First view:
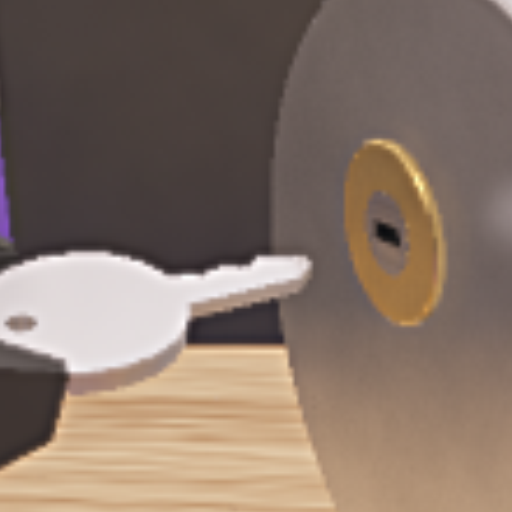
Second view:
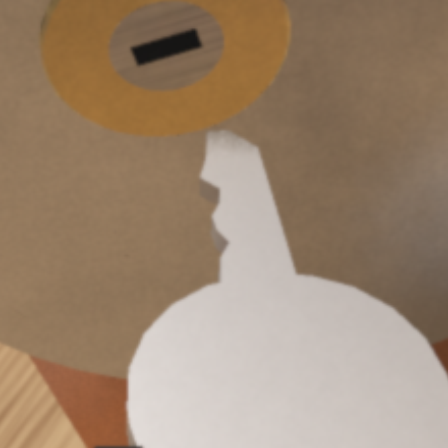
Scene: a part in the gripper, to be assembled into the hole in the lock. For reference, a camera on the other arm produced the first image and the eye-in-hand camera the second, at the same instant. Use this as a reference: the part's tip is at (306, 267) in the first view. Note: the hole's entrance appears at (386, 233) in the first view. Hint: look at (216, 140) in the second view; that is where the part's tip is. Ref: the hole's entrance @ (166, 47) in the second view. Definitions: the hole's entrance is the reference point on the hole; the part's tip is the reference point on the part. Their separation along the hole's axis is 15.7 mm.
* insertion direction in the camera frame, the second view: [-0.08, -0.65, 0.75]
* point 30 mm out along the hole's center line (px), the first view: (205, 272)
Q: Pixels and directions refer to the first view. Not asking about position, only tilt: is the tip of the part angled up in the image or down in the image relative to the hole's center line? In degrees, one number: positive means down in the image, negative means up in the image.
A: -1
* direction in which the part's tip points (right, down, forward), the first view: [0.82, -0.16, 0.55]
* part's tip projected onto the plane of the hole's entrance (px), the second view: (198, 46)
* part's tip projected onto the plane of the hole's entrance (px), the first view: (398, 246)
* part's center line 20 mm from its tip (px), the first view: (180, 296)
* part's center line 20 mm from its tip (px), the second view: (255, 283)
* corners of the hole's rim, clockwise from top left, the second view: (129, 47), (195, 27), (202, 47), (137, 66)
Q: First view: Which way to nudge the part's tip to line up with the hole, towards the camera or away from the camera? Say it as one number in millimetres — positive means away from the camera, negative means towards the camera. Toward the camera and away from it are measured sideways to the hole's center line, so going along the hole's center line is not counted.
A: 2.9
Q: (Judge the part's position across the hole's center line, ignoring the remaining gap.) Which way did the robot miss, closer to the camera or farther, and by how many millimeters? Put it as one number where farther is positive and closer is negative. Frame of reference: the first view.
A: -2.9 mm
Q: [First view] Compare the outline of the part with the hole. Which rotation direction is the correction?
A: Counterclockwise
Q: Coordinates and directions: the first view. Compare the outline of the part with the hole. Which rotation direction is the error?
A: Clockwise
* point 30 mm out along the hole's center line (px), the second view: (198, 241)
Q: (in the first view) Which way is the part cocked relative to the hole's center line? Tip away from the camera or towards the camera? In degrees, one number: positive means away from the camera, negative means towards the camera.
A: 3
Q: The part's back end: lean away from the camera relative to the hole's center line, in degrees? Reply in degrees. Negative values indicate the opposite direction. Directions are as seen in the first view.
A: -3
